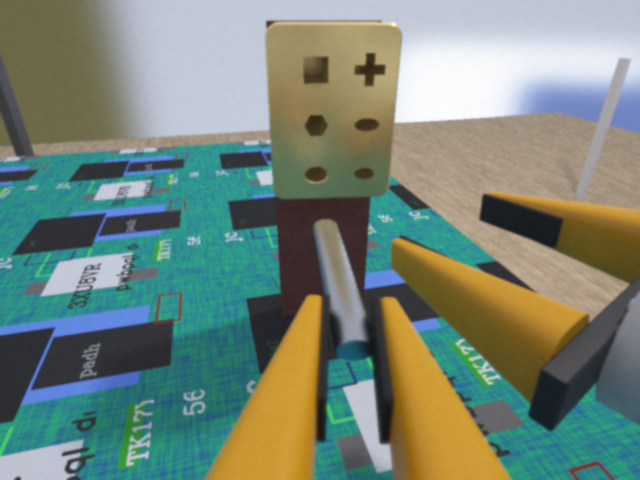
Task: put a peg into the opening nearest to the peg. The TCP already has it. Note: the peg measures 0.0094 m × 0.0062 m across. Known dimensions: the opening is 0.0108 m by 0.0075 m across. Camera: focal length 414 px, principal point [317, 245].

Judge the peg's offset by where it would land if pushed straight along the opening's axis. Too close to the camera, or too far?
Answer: Too far.
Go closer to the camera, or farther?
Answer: Closer.
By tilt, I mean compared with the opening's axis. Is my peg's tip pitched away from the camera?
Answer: Yes.
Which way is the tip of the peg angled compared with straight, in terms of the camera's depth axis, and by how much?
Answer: Away from the camera, 5°
